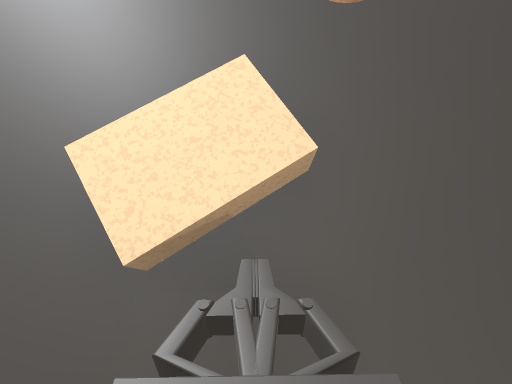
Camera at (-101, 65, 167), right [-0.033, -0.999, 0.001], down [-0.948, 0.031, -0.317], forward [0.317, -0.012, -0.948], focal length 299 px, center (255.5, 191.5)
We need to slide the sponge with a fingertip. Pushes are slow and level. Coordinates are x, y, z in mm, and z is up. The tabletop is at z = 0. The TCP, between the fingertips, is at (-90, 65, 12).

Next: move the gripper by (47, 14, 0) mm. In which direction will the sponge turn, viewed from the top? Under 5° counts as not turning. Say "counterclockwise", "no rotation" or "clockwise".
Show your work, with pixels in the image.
The push goes from (255, 269) to (226, 182).
In the image, it goes mostly up.
The center of mass is at (196, 159).
The push's line passes right of the center of mass.
Pushing up, right of the center of mass, turns it counterclockwise.
Answer: counterclockwise

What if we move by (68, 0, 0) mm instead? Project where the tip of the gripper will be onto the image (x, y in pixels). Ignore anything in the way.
(251, 147)

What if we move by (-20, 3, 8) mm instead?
(250, 313)
